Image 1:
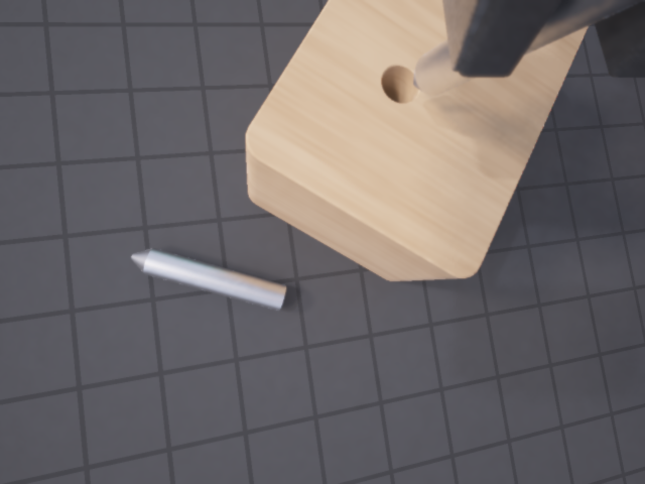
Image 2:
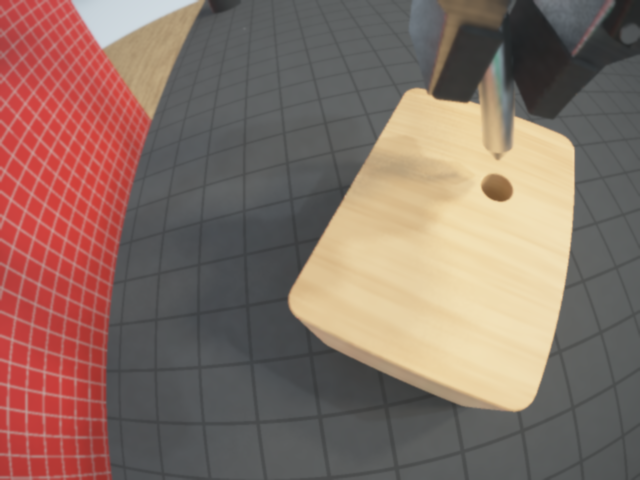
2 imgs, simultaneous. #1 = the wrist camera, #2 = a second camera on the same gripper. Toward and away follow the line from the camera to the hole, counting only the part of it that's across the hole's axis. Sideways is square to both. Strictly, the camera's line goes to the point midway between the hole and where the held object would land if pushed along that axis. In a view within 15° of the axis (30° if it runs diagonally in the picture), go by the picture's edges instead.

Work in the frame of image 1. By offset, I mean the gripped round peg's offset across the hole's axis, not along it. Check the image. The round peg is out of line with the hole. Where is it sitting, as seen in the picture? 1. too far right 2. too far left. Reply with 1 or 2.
1
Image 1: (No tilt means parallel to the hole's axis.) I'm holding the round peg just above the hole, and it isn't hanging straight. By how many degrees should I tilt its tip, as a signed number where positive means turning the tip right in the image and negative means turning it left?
15.3°
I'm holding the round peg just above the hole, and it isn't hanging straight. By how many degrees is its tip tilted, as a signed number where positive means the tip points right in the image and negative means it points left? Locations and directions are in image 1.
-15.3°
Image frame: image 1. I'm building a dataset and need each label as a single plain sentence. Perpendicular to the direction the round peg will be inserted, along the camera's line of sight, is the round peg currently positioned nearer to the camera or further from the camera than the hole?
It is positioned nearer to the camera.
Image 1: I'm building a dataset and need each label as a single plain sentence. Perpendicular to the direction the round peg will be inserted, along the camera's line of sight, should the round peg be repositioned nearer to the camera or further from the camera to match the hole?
It should be repositioned further from the camera.
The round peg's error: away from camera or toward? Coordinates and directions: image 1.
Toward the camera.
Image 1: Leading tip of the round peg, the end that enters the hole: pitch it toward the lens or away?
Toward the lens
